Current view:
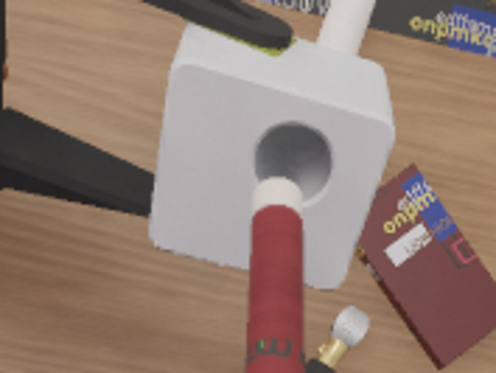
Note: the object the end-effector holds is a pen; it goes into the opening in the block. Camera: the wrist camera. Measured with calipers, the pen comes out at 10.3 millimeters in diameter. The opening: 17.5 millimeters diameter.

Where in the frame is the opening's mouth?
x=292, y=167
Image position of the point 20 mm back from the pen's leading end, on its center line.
x=276, y=266
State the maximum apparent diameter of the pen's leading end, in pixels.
41
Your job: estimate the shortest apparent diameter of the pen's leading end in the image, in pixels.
35
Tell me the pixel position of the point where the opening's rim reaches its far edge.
x=290, y=204
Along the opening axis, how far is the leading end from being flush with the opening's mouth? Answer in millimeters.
20 mm
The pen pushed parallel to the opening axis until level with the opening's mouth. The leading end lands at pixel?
x=280, y=154
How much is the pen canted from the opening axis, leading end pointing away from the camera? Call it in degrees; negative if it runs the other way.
-12
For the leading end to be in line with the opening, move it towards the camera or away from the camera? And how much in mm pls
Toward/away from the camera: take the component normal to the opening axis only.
2 mm away
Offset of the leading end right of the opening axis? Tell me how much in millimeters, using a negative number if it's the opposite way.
-3
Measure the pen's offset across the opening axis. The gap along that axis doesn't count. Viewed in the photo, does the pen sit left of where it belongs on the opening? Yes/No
Yes
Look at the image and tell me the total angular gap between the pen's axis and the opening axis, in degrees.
12
